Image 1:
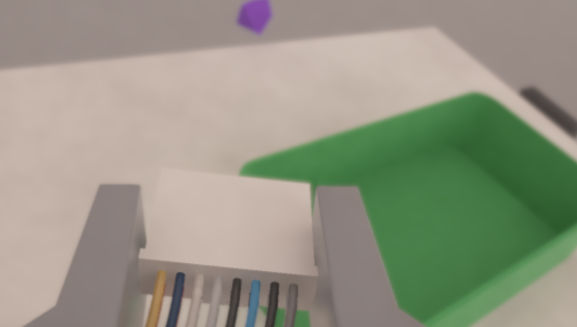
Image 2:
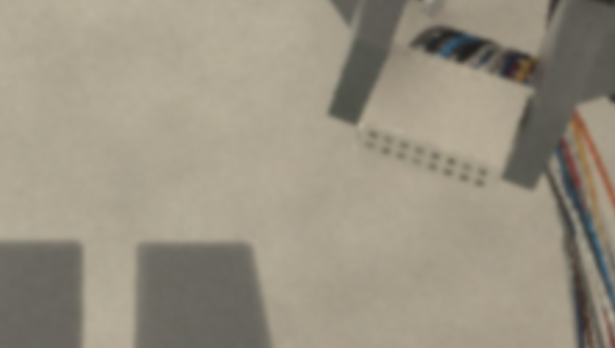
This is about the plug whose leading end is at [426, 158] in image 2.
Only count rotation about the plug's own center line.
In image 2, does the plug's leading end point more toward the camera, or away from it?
toward
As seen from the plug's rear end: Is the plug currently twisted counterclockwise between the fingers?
no
